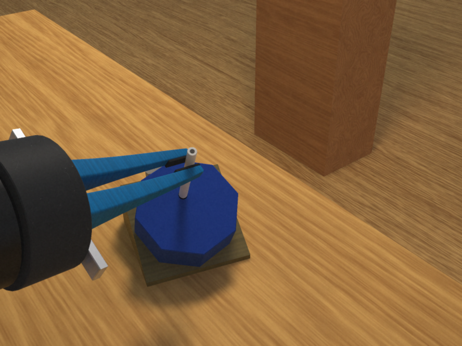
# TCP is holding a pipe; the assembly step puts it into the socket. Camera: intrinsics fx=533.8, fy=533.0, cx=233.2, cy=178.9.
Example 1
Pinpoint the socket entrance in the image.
[183, 195]

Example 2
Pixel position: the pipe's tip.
[183, 194]

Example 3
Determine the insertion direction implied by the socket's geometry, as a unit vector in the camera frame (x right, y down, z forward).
[-0.17, 0.45, 0.88]

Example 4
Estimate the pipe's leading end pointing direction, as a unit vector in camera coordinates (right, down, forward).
[-0.17, 0.45, 0.88]

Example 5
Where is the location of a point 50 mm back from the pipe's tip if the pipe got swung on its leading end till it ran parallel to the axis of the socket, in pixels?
[189, 166]

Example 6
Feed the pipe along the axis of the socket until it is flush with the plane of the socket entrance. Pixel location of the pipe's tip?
[182, 195]

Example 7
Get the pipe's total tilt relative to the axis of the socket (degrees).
0°
